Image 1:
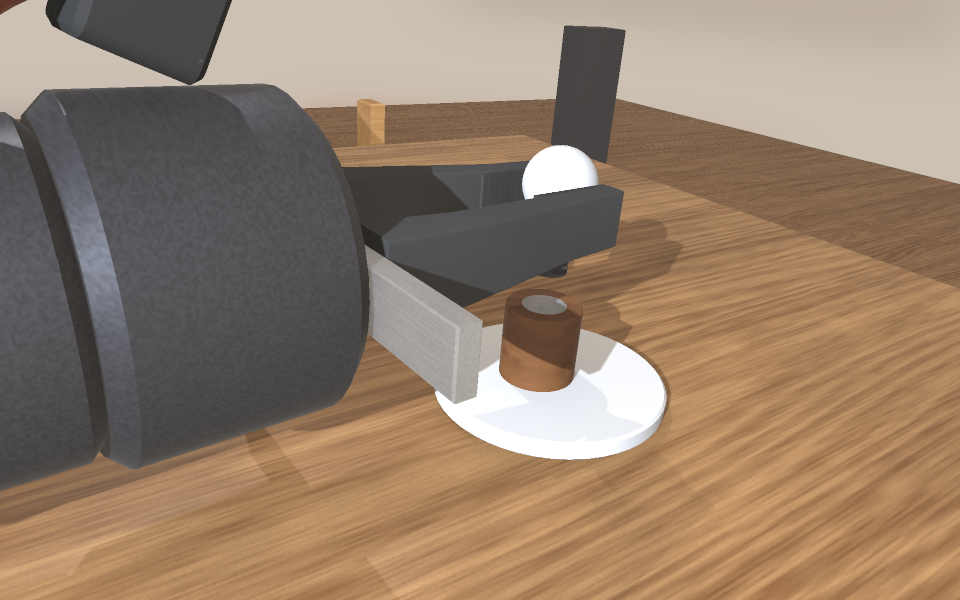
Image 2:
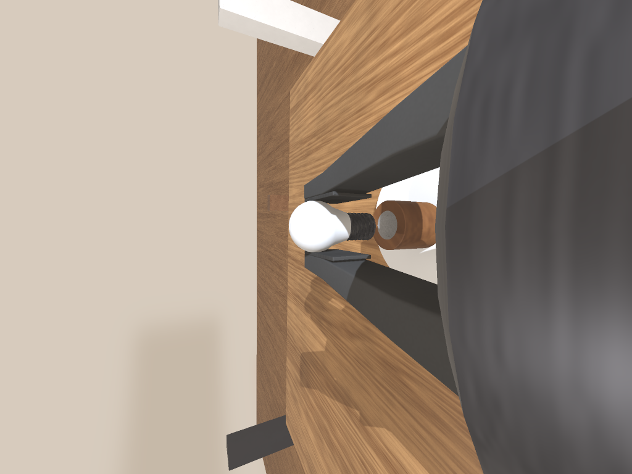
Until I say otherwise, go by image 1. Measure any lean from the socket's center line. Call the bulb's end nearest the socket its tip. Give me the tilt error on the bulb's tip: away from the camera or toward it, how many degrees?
Toward the camera, 2°
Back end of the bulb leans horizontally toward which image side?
Right
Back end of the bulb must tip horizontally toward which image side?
Left
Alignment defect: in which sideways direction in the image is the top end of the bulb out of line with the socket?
Right
